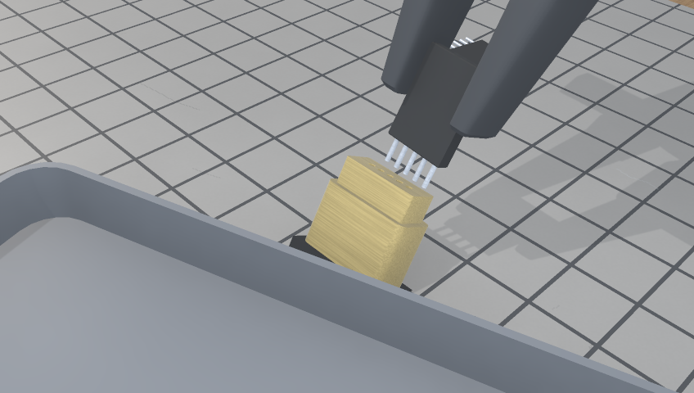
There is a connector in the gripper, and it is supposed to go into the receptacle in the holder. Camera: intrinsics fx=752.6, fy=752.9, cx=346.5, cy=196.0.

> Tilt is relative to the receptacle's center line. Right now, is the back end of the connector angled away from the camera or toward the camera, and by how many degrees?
Toward the camera, 5 degrees
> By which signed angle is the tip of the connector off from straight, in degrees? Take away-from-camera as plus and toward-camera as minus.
+5°
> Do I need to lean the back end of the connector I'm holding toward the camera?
No.
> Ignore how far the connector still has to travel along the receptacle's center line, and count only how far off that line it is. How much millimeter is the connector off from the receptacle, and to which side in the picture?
4 mm to the right
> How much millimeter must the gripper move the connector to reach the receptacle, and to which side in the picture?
4 mm to the left
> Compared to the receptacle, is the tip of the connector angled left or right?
Left.
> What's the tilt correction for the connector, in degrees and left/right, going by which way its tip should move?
3° right
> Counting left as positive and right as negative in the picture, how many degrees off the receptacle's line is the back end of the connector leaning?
-3°
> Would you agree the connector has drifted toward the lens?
Yes
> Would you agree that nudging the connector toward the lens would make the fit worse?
Yes
